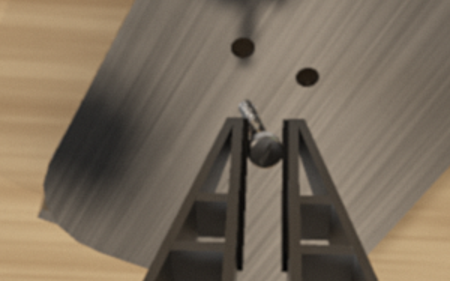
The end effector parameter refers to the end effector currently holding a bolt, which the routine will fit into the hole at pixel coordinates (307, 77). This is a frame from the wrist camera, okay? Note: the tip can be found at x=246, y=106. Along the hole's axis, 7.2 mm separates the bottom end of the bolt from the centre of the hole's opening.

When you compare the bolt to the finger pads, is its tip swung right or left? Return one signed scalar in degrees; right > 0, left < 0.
-10
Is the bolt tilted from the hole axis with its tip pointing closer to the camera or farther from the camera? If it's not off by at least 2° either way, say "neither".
farther
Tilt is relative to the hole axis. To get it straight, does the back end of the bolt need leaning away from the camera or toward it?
Away from the camera
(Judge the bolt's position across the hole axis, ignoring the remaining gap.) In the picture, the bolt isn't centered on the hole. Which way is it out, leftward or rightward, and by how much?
Leftward, 11.7 mm
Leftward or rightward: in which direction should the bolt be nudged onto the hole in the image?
Rightward
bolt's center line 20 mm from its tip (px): x=264, y=148
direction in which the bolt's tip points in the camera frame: [-0.15, -0.37, 0.92]
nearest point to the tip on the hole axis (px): x=310, y=100
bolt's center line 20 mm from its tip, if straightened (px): x=249, y=180
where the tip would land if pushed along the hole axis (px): x=245, y=83
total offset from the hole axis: 11.7 mm
